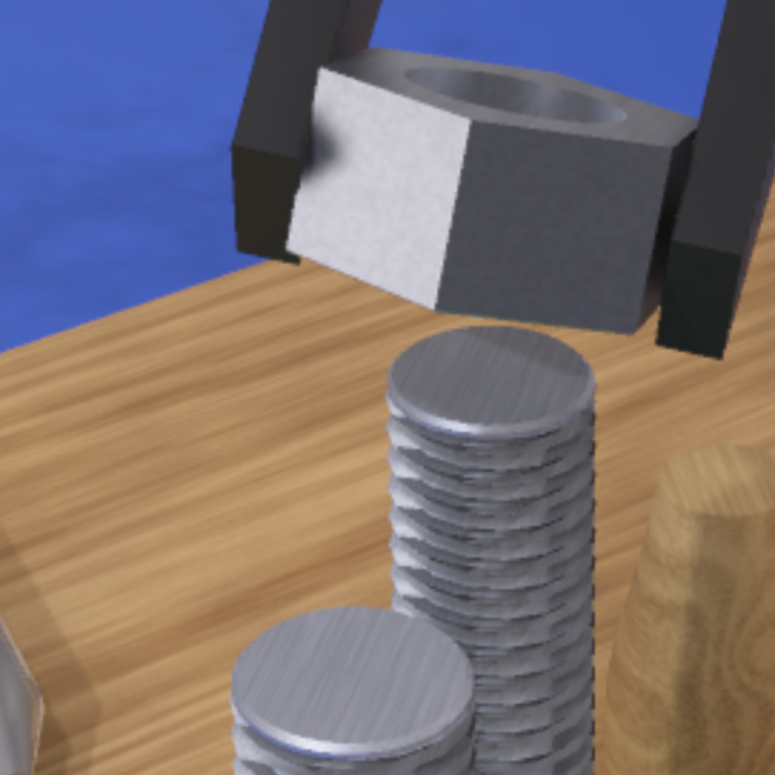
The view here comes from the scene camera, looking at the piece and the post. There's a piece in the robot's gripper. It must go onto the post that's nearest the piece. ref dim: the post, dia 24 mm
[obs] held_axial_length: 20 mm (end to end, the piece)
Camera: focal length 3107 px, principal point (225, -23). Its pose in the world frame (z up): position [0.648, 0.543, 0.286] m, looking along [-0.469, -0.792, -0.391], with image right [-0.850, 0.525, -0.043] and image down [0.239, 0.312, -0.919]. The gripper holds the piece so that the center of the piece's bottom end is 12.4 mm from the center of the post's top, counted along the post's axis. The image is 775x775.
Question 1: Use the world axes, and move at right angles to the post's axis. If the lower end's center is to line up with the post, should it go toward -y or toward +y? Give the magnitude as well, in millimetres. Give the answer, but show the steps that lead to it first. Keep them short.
Move to the right ≈ 1.0 mm, along [-0.81, 0.58, 0.00]
Move further from the camera ≈ 0.1 mm, along [-0.58, -0.81, 0.00]
y: 1.0 × 0.58 + 0.1 × -0.81 = 0.5 mm
So: 0.5 mm +y
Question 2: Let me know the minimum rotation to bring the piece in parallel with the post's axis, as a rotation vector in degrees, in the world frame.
[-6, 19, 0]
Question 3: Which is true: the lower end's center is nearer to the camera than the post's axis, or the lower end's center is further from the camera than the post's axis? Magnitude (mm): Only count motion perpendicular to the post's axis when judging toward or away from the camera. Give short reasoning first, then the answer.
Lower end at (480, 275), post at (490, 374)
Gap along the axis ≈ 12.4 mm
Pushed straight on, it lands at (481, 374)
Its miss has a component of 0.5 px nearer to the camera
Scale that way ≈ 4.6 px/mm
Offset = 0.5 / 4.6 = 0.1 mm
So: 0.1 mm nearer
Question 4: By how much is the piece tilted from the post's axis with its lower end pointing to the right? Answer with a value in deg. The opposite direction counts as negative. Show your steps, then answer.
Lower end at (480, 275)
20 mm back along its center line: (514, 98)
If it were straight, that would be at (478, 110)
The difference has a component of 36.8 px to the right
At about 9.33 px/mm, that's 36.8 / 9.33 = 3.9 mm
Its upper end leans asin(3.9 / 20) = 11° that way, so its lower end points to the left
So: -11
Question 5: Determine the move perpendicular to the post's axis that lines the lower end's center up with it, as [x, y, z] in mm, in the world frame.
[-0.9, 0.5, 0.0]
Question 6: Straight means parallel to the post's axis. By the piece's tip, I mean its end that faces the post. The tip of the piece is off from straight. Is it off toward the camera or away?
toward
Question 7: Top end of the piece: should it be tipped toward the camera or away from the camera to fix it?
toward
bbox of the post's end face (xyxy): [393, 325, 588, 425]
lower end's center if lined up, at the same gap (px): (489, 275)
